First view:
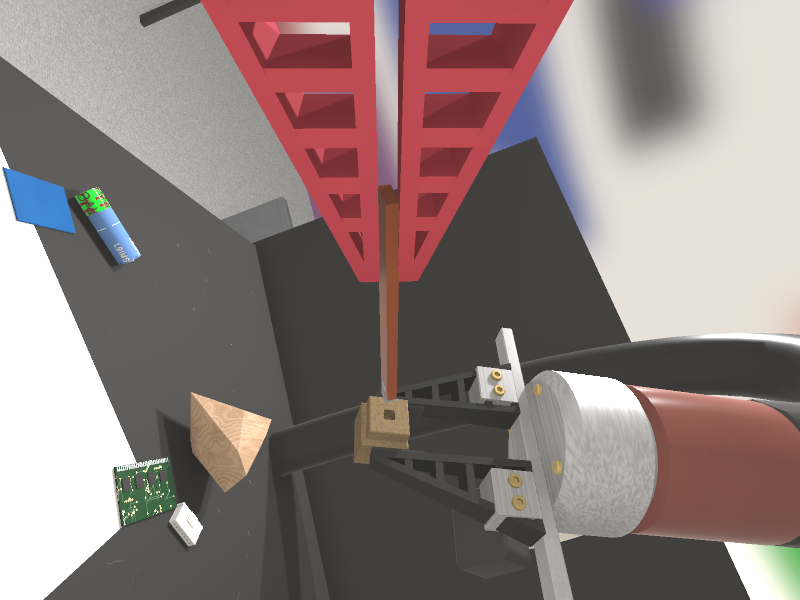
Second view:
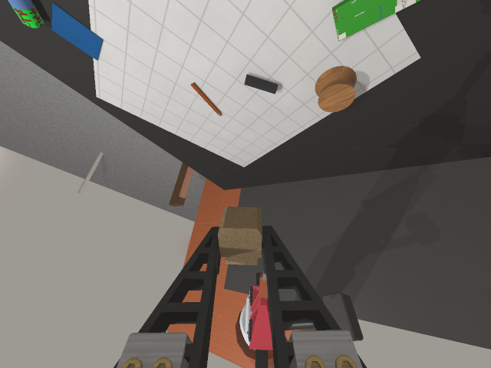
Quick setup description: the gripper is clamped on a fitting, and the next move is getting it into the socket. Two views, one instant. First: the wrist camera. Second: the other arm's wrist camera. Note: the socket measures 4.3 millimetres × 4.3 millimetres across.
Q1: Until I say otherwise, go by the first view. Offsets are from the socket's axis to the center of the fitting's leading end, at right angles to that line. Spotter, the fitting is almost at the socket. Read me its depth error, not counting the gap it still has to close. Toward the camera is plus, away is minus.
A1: +15.9 mm
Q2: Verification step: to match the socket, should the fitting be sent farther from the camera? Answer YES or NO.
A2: YES
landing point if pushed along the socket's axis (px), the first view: [367, 446]
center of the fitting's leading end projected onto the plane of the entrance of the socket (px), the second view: [268, 240]
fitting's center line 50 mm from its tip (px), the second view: [263, 295]
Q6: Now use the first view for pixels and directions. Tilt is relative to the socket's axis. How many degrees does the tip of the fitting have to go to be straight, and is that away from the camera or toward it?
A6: 6°, toward the camera
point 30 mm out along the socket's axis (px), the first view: [411, 367]
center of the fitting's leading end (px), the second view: [265, 273]
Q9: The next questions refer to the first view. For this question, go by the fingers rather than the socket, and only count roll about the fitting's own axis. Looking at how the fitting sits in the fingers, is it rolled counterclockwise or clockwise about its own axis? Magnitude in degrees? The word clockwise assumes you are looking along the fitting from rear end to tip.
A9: Hard to tell from this view: somewhere between 6° clockwise and 23° counterclockwise. A closer look or another angle would help.
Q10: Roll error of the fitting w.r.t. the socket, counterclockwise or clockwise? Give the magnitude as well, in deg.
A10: Hard to tell from this view: somewhere between 7° counterclockwise and 36° counterclockwise. A closer look or another angle would help.
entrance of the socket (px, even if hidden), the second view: [242, 252]
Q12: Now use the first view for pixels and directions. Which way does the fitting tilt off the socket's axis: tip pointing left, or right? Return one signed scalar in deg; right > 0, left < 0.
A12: 13
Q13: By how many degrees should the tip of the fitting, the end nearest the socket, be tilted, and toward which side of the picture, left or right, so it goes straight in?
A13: 13° to the left
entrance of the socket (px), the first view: [389, 414]
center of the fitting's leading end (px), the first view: [388, 398]
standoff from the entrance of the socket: 30.2 mm
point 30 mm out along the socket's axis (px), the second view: [243, 285]
